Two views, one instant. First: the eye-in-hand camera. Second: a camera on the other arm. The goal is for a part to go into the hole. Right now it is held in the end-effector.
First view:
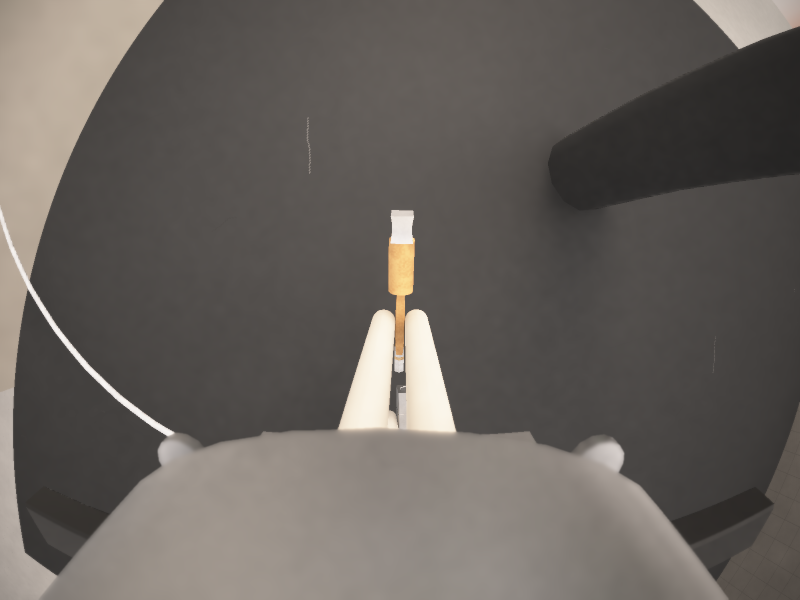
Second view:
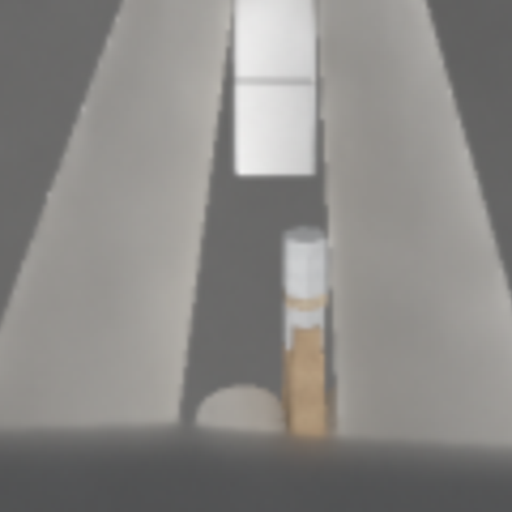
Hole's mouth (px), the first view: (405, 388)
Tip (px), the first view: (398, 369)
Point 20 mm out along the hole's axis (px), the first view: (405, 347)
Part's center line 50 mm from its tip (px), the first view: (401, 261)
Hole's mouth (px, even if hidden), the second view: (275, 149)
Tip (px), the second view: (305, 235)
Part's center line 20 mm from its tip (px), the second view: (303, 399)
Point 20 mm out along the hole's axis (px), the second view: (275, 299)
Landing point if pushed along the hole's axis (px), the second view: (306, 156)
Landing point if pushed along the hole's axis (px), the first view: (399, 390)
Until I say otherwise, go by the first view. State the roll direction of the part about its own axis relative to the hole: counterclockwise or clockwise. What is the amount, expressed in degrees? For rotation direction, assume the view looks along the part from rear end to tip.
Can't tell exactly from this view: somewhere between 36.0° clockwise and 1.0° counterclockwise. I'd look again from closer, or from another side.
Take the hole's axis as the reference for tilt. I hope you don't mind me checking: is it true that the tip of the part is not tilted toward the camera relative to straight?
Yes
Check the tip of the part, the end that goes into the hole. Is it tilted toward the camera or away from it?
Away from it
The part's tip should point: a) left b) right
b
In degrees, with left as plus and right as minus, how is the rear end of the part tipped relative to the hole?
-1.5°
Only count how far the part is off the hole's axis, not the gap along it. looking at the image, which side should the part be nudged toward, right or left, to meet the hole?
right
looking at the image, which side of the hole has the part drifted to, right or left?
left
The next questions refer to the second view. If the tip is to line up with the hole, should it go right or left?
Left
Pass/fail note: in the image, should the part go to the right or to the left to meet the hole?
To the left
